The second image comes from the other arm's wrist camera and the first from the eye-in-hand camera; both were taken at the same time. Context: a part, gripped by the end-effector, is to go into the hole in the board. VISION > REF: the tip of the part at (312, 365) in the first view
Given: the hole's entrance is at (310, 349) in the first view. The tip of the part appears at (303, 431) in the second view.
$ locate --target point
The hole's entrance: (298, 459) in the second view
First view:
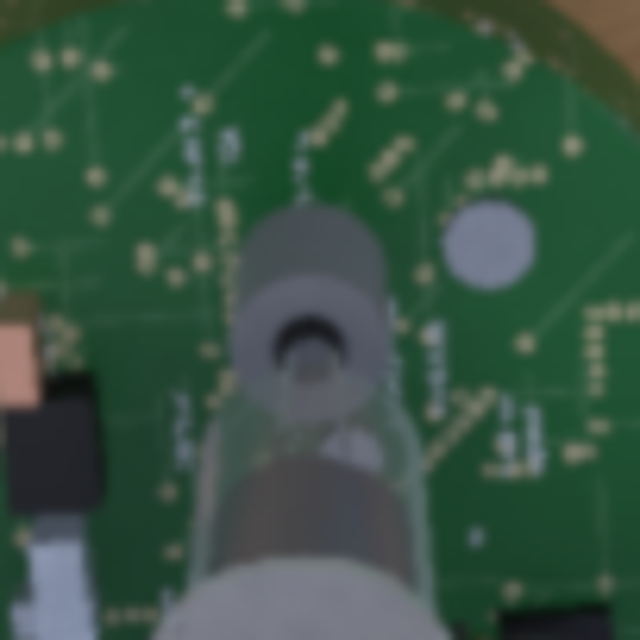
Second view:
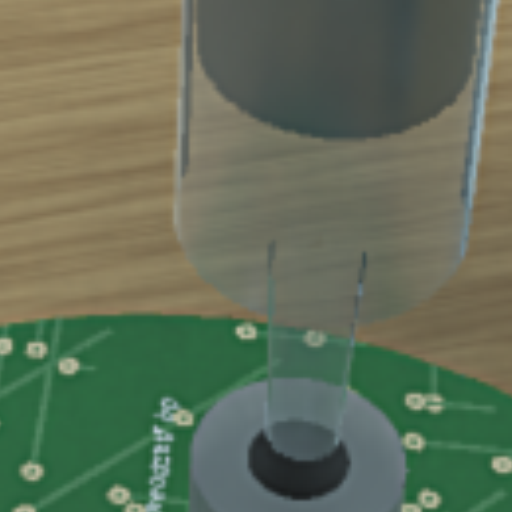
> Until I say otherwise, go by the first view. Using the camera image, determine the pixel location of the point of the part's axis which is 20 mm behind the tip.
(311, 480)
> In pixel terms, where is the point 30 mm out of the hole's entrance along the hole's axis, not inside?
(307, 527)
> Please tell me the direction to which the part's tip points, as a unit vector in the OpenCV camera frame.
[-0.02, -0.28, 0.96]
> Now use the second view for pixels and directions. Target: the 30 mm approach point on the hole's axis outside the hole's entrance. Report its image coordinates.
(327, 87)
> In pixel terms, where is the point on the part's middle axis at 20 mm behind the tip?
(323, 188)
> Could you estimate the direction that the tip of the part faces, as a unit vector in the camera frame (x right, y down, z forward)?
[0.00, 0.79, 0.62]
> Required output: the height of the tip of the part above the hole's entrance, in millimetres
2.7 mm
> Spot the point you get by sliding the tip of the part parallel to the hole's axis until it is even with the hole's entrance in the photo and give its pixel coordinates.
(300, 461)
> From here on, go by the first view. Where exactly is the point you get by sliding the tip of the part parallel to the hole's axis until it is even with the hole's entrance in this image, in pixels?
(312, 351)
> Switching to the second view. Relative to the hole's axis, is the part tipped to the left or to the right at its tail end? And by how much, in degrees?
Right, 0.1 degrees
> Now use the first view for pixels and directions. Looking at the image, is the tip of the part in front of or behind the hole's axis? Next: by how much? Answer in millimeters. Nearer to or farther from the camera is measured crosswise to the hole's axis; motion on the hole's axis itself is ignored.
Behind, 0.1 mm
